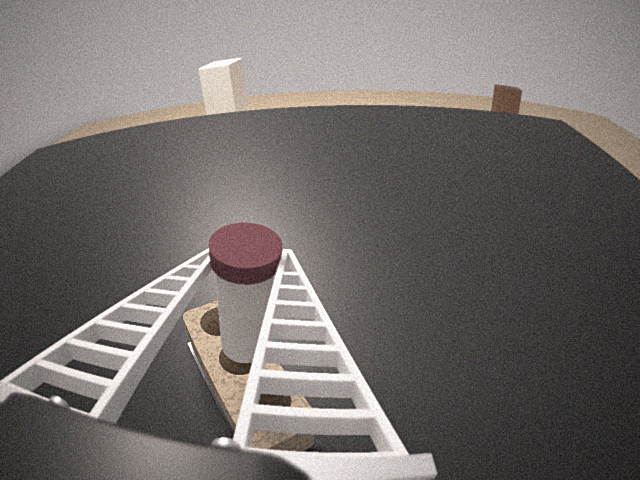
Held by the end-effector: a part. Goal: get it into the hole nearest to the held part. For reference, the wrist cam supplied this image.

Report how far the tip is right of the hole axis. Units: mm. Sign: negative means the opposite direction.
3.9
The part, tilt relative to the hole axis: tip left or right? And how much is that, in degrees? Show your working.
Tip at (244, 344)
50 mm back along its center line: (244, 285)
If it were straight, that would be at (235, 281)
The difference has a component of 8.3 px right
At about 2.0 px/mm, that's 8.3 / 2.0 = 4.2 mm
Its tail end leans asin(4.2 / 50) = 5° that way, so its tip points left
Answer: Left, 5°
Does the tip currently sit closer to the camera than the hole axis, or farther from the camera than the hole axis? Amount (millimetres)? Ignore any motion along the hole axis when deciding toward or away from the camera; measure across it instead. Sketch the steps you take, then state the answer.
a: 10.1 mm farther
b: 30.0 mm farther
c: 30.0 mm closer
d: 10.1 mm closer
Tip at (244, 344), hole at (240, 357)
Gap along the axis ≈ 25.0 mm
Pushed straight in, it lands at (248, 368)
Its miss has a component of 12.2 px closer to the camera
Scale that way ≈ 1.21 px/mm
Offset = 12.2 / 1.21 = 10.1 mm
Answer: d
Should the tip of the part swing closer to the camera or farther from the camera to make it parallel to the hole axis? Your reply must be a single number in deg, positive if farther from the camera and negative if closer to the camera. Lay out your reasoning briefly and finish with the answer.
If it were straight, the part would be seen about 39° from end-on
It's seen about 36° from end-on
Its tail end leans 39 - 36 = 3° closer to the camera, so its tip points farther from the camera
Answer: -3
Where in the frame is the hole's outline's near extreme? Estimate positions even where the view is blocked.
(243, 374)
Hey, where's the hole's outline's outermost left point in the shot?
(218, 360)
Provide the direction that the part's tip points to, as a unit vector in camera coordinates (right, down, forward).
[-0.16, 0.80, 0.58]
